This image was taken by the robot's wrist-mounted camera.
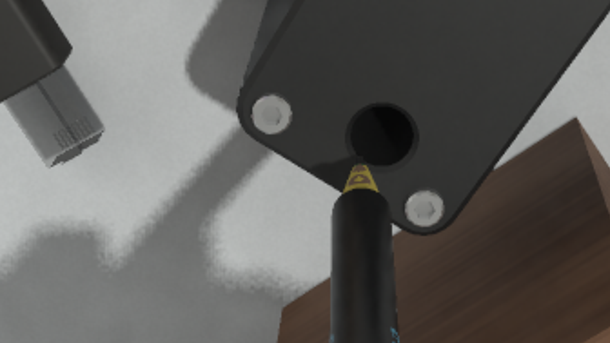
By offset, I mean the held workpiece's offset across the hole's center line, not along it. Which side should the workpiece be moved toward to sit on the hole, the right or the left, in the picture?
right
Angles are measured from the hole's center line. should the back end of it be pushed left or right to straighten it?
left
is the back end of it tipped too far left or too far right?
right
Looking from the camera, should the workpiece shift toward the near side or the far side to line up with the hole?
Near side
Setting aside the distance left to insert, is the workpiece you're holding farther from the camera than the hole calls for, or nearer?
Farther
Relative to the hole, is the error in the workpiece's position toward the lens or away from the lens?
Away from the lens
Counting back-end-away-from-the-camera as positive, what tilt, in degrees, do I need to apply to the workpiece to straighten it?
-4 degrees
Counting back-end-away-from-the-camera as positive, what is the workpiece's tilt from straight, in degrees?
4 degrees
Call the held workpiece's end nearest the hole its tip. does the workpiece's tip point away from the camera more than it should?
no
